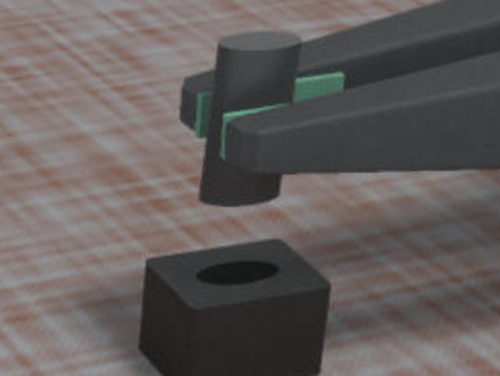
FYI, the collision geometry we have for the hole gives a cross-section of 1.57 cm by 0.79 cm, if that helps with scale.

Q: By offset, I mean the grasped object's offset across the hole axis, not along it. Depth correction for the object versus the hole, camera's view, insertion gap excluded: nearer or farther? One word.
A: nearer

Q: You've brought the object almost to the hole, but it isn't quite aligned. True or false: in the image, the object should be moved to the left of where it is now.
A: False

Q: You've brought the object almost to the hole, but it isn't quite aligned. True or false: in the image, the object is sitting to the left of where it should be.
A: True

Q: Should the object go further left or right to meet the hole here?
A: right

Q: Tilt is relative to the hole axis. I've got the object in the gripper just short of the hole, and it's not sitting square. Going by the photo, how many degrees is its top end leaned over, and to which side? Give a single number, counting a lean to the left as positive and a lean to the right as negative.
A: -2°

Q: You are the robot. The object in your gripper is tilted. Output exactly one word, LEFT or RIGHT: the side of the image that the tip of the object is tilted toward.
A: LEFT
